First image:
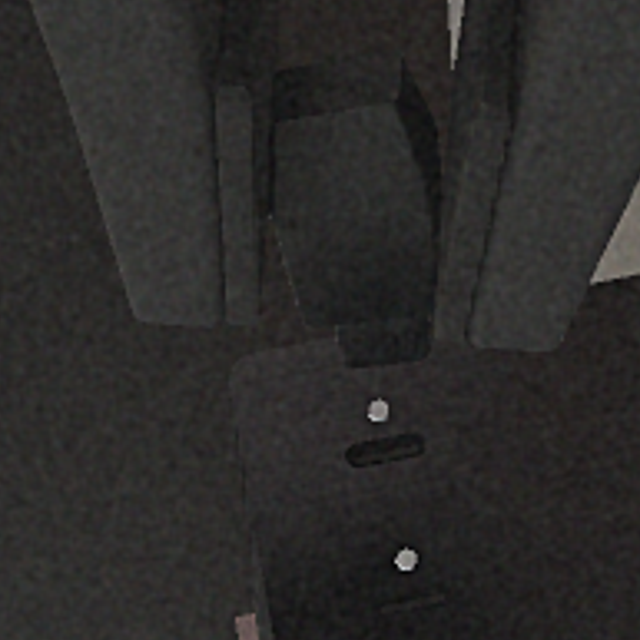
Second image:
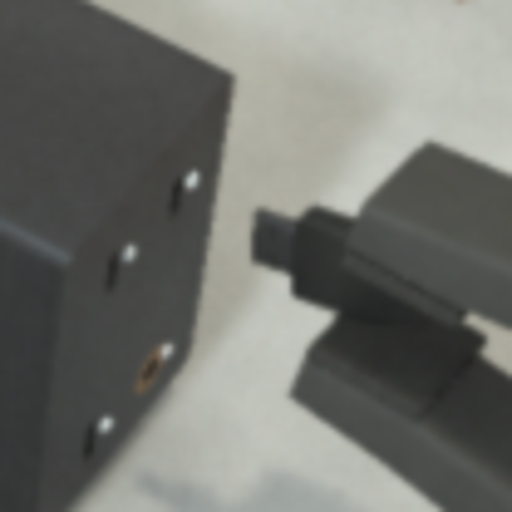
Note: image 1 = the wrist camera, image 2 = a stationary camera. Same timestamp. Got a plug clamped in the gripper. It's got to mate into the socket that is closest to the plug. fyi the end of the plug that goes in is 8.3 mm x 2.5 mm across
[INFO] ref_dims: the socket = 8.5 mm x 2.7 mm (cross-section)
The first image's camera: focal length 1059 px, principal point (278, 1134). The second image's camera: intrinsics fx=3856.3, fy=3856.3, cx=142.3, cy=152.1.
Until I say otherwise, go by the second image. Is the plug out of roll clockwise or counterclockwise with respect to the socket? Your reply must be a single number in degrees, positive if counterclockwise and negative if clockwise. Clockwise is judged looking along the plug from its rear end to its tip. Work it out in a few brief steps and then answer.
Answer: Across its tip, its midline runs from (253, 261) to (257, 208)
Matched to the socket, that would run from (256, 257) to (253, 212)
So it's rolled about 14° clockwise
=> -14
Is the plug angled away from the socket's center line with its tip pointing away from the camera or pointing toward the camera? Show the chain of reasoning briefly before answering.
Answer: If it were straight, the plug would be seen about 75° from end-on
It's seen about 67° from end-on
Its rear end leans 75 - 67 = 8° toward the camera, so its tip points away from the camera
=> Away
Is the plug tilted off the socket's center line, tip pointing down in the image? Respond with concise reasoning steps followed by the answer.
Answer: Tip at (255, 234)
10 mm back along its center line: (320, 257)
If it were straight, that would be at (319, 267)
The difference has a component of 10.1 px up in the image
At about 7.53 px/mm, that's 10.1 / 7.53 = 1.3 mm
Its rear end leans asin(1.3 / 10) = 7° that way, so its tip points down in the image
=> Yes
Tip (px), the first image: (387, 354)
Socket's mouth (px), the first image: (385, 450)
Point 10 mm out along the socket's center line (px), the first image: (391, 376)
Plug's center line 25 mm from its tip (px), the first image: (335, 86)
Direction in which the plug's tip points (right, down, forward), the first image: [0.24, 0.03, 0.97]
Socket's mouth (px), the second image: (175, 199)
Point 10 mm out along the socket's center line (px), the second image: (239, 232)
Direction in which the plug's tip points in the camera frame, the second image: [-0.86, -0.29, 0.43]
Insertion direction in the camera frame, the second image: [-0.85, -0.43, 0.30]
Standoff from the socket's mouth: 12.1 mm
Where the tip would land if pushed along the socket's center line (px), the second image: (177, 195)
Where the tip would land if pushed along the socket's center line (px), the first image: (381, 446)
